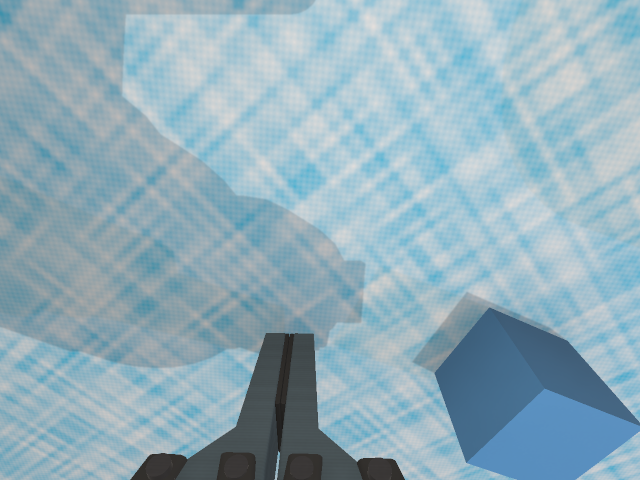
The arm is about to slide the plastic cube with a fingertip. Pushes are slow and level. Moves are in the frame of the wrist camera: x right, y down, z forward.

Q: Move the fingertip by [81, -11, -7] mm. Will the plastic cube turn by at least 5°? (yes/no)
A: yes
